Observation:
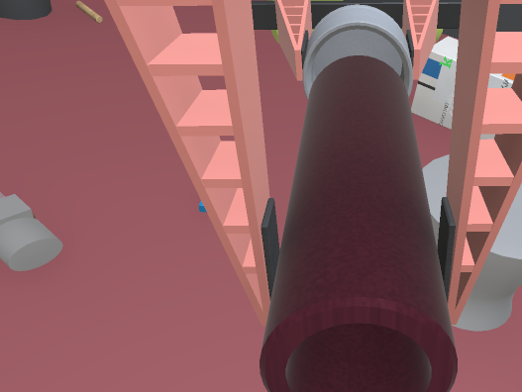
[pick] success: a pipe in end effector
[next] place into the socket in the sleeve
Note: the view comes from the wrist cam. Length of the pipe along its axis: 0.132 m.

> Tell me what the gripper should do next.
Swing the pipe's back end 2.1° away from the camera, pivoting on its tip. Then push it straight in.
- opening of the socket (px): (357, 80)
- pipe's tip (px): (358, 108)
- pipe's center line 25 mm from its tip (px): (358, 136)
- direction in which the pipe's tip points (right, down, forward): [-0.01, -0.64, 0.77]
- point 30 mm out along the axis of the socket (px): (358, 112)
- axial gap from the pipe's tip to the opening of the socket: 25 mm
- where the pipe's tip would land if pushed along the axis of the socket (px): (358, 81)
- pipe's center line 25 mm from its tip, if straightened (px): (359, 139)
